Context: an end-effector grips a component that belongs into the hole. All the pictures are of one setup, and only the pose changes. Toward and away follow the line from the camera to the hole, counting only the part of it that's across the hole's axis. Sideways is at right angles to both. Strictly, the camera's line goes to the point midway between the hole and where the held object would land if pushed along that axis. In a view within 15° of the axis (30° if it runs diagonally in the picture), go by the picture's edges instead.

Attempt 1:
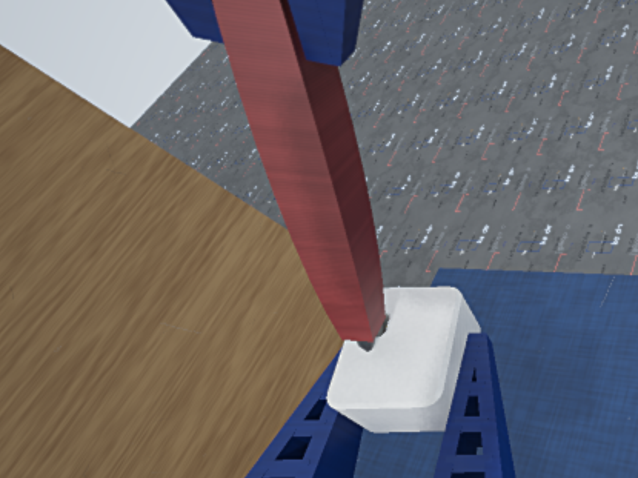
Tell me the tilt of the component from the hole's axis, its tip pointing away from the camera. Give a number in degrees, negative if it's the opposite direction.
-7
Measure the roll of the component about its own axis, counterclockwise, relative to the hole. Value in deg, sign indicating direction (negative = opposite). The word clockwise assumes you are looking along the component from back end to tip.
+1
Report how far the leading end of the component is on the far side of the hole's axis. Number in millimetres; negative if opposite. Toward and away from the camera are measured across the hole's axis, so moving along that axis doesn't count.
-4

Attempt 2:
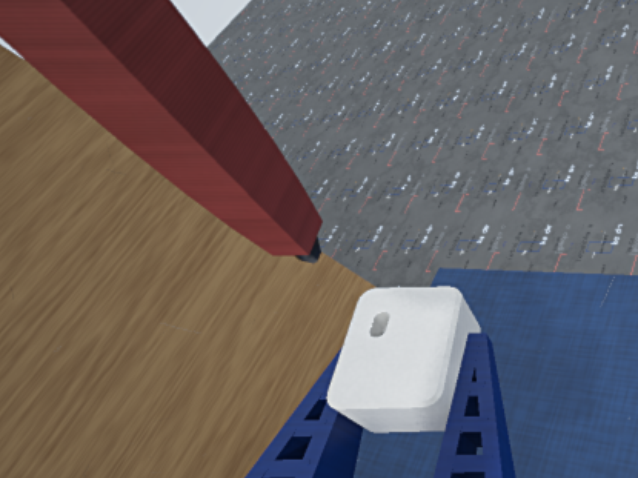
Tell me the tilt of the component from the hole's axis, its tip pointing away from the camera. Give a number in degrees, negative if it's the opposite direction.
0
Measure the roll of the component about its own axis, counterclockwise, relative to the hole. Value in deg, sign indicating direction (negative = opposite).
0
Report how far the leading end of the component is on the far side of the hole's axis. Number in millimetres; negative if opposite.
0

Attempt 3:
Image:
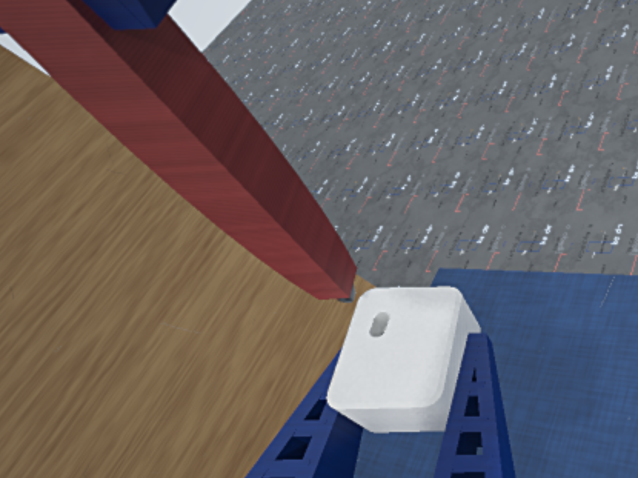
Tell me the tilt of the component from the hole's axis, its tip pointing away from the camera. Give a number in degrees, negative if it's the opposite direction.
0
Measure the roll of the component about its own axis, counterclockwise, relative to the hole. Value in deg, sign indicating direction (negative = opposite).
+4
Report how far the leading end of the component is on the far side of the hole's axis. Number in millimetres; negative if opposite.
+4

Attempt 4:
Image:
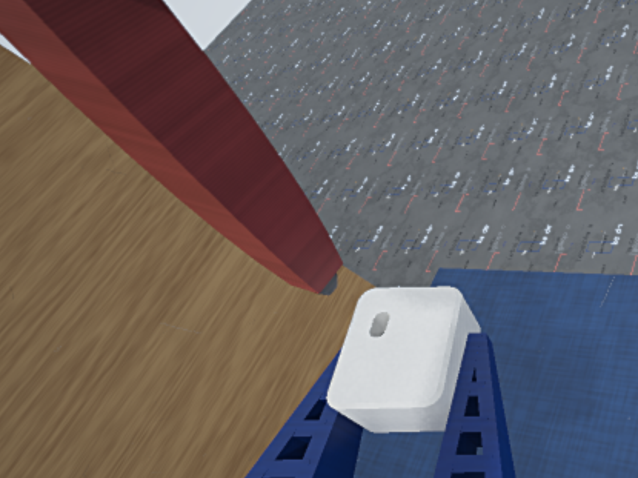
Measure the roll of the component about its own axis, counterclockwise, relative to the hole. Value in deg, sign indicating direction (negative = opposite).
-18

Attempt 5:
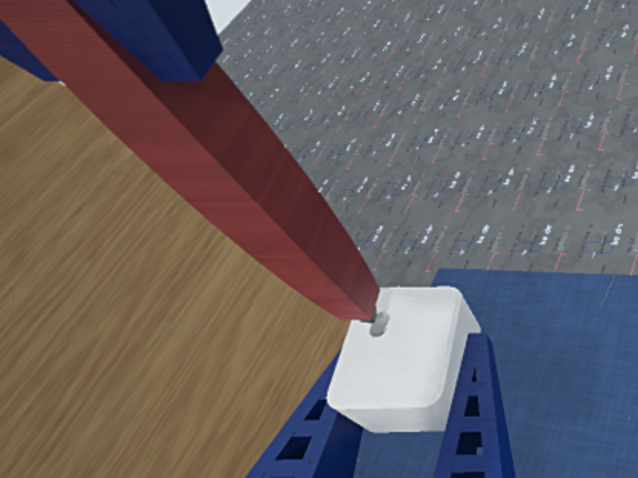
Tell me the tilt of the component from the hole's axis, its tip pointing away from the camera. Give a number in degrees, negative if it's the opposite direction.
0
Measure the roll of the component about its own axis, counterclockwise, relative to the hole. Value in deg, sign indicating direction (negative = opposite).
0
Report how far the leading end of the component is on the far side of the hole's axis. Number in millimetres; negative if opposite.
0

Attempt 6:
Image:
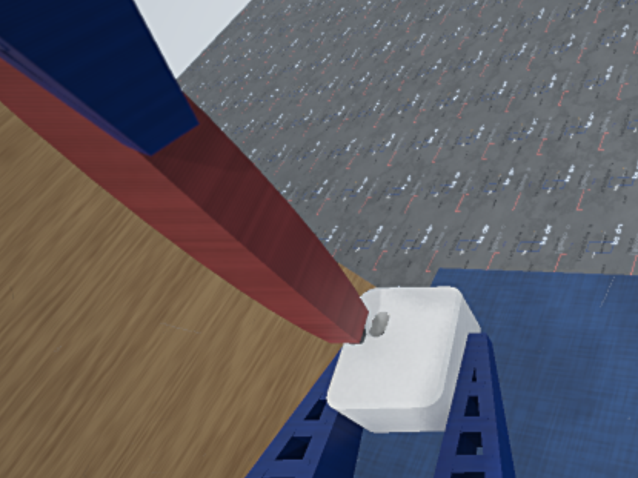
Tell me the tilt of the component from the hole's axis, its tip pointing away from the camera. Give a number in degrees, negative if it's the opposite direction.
+2
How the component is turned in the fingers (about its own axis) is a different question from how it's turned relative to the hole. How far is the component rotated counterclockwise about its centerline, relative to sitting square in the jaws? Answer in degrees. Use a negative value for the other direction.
+26
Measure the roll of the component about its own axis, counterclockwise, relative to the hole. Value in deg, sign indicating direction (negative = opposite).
-1
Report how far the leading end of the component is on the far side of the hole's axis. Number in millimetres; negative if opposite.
0

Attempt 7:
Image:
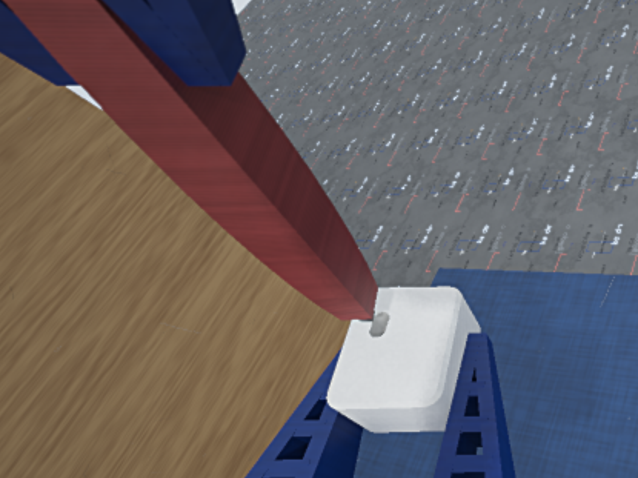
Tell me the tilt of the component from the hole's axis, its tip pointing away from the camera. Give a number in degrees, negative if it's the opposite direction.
+4
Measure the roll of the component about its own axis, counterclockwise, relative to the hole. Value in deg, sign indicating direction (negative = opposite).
+4
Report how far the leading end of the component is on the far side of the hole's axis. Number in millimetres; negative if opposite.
0

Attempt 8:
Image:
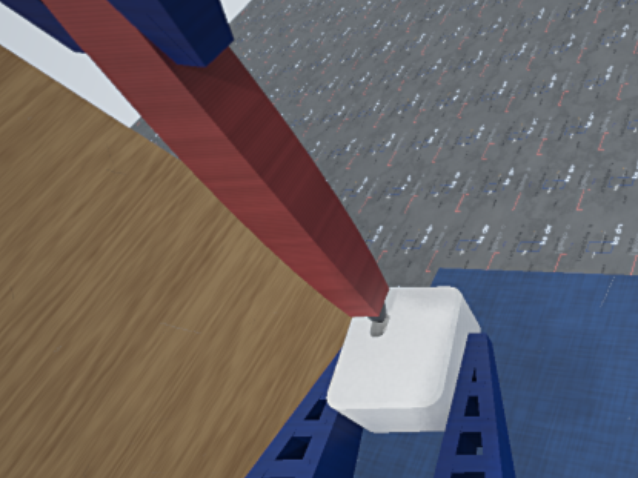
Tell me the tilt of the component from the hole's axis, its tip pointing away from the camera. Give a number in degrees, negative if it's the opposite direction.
-7
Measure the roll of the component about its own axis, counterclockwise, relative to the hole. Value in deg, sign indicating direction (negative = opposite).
-1
